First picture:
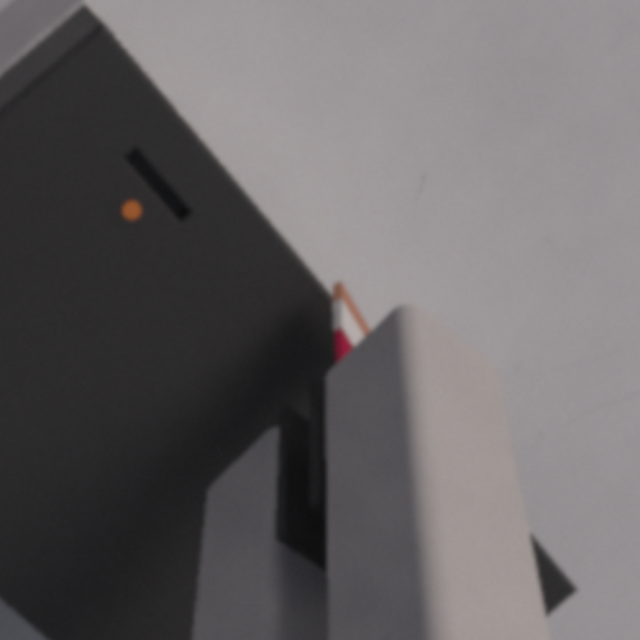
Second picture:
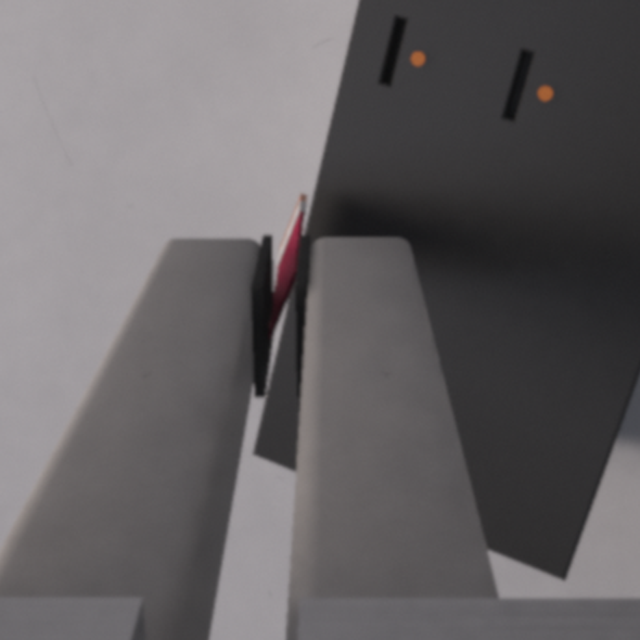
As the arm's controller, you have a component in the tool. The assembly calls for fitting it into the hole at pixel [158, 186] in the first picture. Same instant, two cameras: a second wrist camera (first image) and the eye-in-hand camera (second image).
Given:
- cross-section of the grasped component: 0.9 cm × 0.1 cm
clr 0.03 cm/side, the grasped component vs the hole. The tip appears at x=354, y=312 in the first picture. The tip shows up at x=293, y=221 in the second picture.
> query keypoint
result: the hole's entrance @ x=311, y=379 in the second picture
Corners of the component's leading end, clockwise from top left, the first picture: x=332, y=284, x=341, y=280, x=376, y=339, x=368, y=342
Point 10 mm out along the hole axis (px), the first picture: x=173, y=208
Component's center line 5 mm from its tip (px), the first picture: x=355, y=335
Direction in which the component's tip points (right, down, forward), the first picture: [-0.03, -0.55, 0.83]
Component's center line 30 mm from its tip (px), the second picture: x=284, y=287
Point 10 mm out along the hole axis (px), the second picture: x=288, y=401
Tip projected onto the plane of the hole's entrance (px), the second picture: x=302, y=216
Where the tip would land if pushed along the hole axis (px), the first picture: x=345, y=302

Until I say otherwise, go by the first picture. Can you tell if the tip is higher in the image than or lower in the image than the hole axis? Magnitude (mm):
Lower, 15.6 mm

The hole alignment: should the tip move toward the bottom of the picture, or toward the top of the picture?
Up

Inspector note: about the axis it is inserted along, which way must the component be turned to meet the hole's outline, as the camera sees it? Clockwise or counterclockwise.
counterclockwise

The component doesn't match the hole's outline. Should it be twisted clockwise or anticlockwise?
anticlockwise

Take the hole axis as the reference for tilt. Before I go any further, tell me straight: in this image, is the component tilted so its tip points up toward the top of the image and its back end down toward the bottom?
Yes

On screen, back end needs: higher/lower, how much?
Higher, 12.3°

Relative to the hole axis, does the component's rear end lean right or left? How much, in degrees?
Left, 15.1°

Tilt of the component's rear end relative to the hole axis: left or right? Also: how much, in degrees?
Left, 15.1°

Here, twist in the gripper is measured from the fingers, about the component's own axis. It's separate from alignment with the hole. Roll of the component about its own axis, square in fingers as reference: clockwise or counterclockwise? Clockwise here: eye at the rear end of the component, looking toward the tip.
Clockwise
